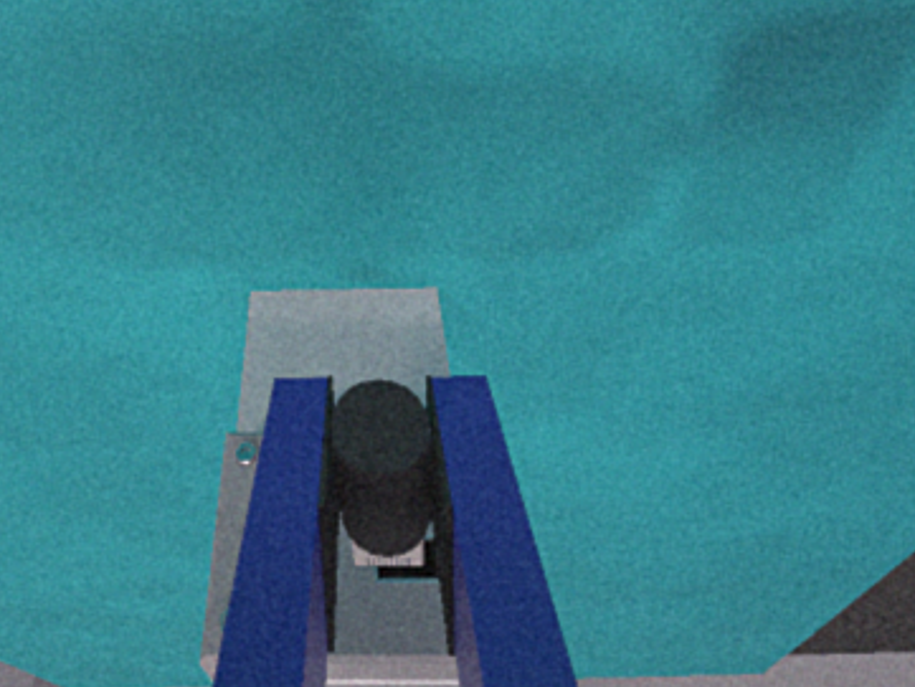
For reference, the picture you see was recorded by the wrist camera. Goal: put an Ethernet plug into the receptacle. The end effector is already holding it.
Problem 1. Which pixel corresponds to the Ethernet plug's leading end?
[387, 544]
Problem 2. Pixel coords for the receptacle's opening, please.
[406, 558]
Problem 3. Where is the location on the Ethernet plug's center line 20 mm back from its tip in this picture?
[384, 495]
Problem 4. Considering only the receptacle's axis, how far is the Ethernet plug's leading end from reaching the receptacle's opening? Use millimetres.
22 mm
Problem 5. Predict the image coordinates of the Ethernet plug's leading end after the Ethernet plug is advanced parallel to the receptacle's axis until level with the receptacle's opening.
[384, 579]
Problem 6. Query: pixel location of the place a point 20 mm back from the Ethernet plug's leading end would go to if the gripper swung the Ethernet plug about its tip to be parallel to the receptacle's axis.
[391, 502]
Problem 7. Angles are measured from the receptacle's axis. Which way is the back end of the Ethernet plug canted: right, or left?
It's canted left.
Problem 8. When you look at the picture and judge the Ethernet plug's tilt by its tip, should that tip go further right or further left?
The tip should go further left.
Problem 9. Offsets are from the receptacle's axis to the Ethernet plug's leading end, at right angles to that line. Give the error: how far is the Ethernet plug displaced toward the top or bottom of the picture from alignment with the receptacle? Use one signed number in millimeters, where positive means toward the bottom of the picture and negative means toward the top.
+3 mm
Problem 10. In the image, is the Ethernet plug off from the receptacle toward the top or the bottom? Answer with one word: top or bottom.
bottom
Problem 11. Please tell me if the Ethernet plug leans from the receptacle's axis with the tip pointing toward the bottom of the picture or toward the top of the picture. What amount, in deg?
Down, 3°
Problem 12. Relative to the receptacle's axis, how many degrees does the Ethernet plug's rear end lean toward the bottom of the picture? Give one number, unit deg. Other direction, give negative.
-3
